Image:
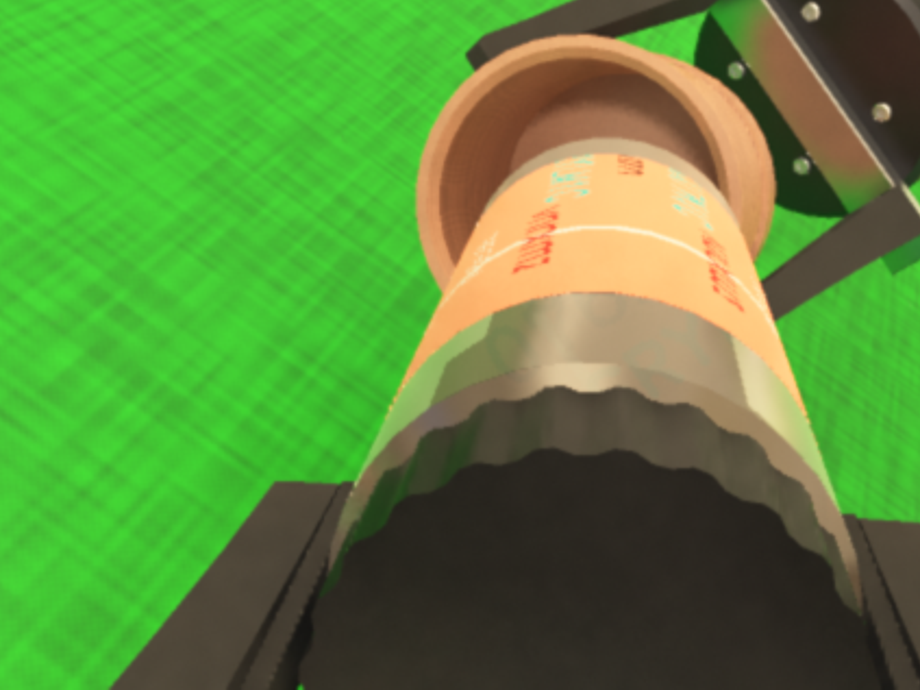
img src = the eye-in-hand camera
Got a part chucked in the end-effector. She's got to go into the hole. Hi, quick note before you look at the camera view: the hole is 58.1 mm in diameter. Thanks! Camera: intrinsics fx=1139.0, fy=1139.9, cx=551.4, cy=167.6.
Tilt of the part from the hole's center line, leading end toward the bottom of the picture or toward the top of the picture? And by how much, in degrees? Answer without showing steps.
Up, 12°
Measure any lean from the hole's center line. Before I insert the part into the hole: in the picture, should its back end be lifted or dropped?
Lifted
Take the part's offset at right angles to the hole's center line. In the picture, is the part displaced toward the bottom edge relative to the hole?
Yes
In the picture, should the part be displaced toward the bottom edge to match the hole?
No
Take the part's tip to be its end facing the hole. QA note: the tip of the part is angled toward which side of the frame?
Left
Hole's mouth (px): x=572, y=202
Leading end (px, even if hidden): x=607, y=271
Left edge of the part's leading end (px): x=481, y=275
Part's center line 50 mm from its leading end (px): x=602, y=380
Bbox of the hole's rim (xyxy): [436, 56, 718, 347]
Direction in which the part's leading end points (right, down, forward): [0.06, -0.22, 0.97]
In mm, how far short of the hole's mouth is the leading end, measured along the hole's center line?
Hard to tell from nearly end-on: about 0 to 19 mm. A look from the side would help.
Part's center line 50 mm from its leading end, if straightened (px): x=533, y=306
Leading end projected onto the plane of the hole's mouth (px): x=622, y=263
